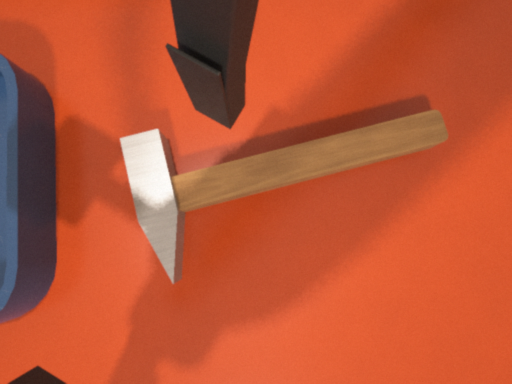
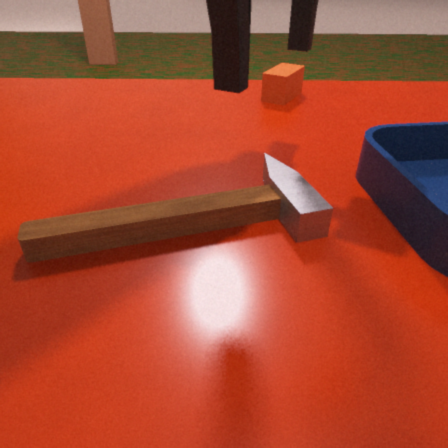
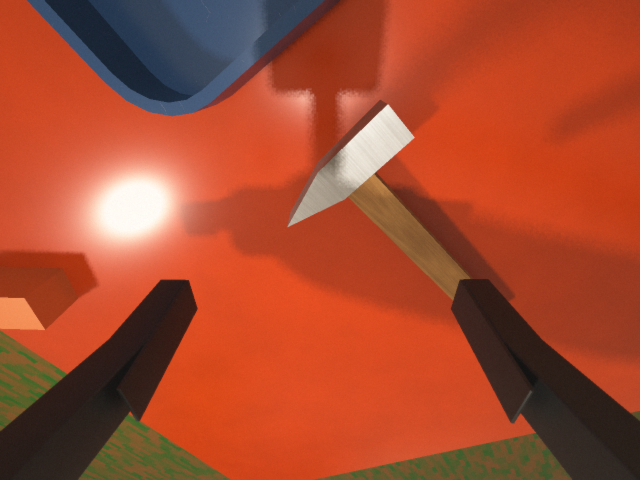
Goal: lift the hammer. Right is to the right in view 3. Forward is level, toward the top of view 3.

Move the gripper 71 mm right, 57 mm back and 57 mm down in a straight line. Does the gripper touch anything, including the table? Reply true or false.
false
